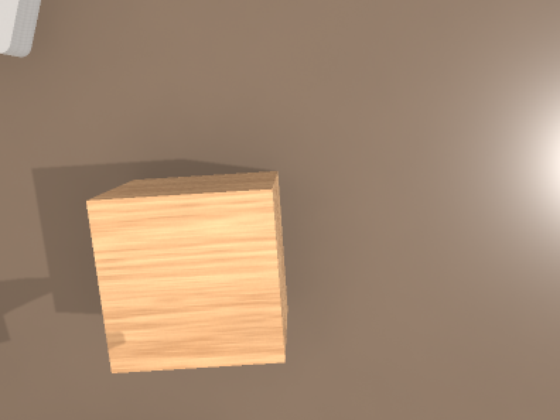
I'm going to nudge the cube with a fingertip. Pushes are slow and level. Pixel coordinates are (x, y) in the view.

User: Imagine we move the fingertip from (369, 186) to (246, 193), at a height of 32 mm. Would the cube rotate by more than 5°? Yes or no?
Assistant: Yes
